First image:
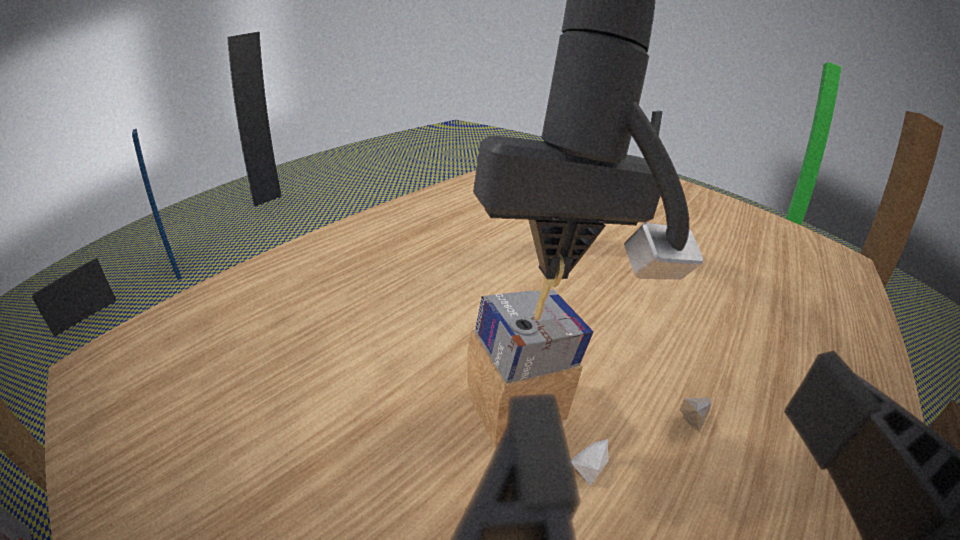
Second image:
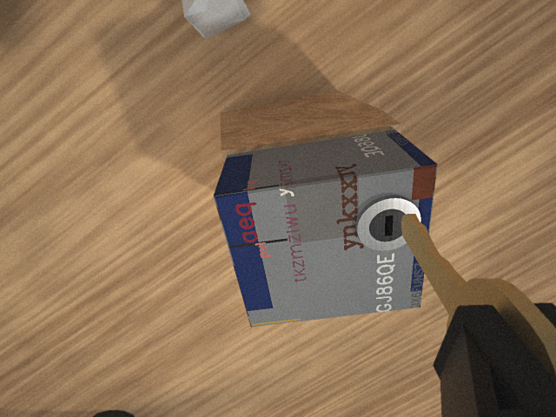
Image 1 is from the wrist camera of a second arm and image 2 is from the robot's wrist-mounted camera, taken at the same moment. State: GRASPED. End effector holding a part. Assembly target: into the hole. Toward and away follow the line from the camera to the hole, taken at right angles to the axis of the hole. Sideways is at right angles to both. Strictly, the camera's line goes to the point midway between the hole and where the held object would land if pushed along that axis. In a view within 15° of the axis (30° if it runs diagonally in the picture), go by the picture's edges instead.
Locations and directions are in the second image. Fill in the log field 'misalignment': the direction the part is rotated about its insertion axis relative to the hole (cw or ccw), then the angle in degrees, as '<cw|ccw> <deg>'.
cw 8
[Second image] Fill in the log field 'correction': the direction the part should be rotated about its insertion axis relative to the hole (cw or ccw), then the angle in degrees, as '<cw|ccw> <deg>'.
ccw 8
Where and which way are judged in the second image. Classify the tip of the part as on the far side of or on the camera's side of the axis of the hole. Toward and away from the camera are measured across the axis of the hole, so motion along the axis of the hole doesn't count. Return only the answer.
camera's side
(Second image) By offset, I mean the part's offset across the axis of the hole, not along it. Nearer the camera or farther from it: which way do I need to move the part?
Farther from it.
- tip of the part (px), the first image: [536, 319]
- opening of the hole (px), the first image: [524, 324]
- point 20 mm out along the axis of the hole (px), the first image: [529, 304]
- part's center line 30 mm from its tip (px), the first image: [546, 286]
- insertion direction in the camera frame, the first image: [-0.16, 0.85, 0.50]
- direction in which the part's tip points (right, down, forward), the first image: [-0.18, 0.85, 0.49]
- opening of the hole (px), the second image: [388, 225]
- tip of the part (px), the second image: [405, 218]
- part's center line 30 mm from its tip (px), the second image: [453, 291]
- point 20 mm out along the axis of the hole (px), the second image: [409, 261]
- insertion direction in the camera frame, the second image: [-0.02, -0.50, 0.86]
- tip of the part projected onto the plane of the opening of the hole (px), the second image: [389, 195]
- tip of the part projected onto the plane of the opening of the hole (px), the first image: [531, 334]
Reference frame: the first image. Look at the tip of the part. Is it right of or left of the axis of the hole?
right
